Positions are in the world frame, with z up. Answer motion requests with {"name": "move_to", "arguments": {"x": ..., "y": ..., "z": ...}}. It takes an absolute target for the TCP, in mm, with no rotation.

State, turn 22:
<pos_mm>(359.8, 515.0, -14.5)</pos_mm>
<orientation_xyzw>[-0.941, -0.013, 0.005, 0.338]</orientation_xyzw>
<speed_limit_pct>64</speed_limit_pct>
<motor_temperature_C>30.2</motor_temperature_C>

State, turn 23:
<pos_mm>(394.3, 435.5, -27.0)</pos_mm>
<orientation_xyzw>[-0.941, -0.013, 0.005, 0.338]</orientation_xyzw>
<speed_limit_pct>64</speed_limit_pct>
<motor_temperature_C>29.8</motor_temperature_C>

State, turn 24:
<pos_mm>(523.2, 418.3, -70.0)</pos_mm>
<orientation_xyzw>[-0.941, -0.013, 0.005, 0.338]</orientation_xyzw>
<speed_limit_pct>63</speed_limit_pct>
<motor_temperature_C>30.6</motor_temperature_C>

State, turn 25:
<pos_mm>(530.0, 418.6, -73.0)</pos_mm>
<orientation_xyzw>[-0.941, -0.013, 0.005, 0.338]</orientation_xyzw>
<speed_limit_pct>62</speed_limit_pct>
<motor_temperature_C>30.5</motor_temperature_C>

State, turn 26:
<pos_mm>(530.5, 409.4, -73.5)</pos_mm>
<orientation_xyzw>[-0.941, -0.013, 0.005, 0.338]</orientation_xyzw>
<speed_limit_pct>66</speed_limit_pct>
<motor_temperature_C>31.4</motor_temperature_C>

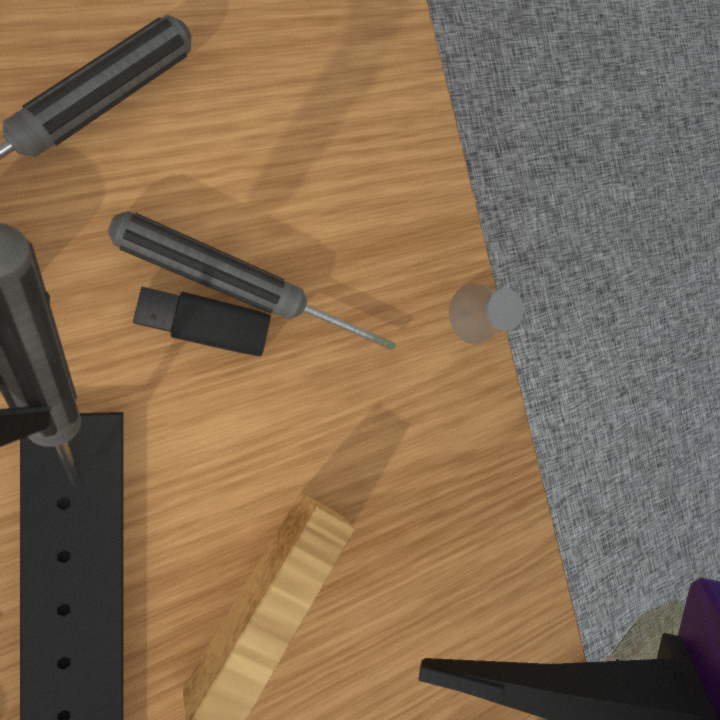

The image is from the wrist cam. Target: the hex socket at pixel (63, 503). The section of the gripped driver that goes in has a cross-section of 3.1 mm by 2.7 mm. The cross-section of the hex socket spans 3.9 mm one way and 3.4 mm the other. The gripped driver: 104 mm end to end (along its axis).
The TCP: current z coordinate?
-73.5
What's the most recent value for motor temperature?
31.4 C
